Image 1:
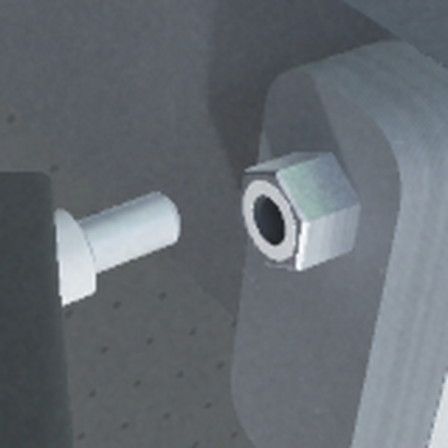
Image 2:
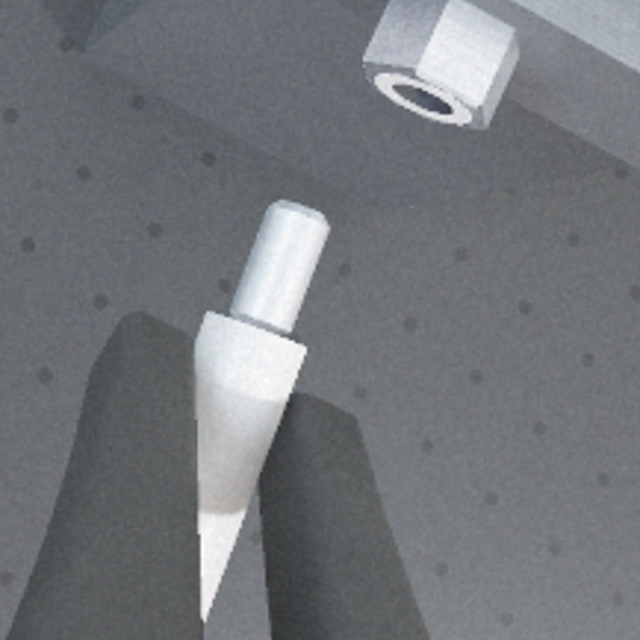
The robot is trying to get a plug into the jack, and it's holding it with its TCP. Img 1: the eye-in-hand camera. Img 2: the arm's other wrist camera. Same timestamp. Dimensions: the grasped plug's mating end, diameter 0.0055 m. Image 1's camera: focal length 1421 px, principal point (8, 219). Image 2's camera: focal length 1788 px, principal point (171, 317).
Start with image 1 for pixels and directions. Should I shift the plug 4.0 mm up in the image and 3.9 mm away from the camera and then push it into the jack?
No. That move goes the wrong way. Tilt the plug's tail end 6.3° towards the camera, pivoting on its tip. Move the plug 4.0 mm down in the image and 3.9 mm away from the camera. Then guide it straight in.
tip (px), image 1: (170, 215)
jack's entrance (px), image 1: (269, 220)
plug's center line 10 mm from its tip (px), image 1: (83, 248)
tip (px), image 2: (302, 208)
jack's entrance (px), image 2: (422, 99)
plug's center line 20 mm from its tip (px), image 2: (219, 430)
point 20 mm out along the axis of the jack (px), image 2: (326, 308)
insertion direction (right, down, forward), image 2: [0.42, -0.90, 0.11]
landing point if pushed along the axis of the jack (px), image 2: (367, 68)
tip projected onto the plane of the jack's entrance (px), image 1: (275, 178)

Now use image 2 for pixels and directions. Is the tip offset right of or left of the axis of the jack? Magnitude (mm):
left, 5.4 mm
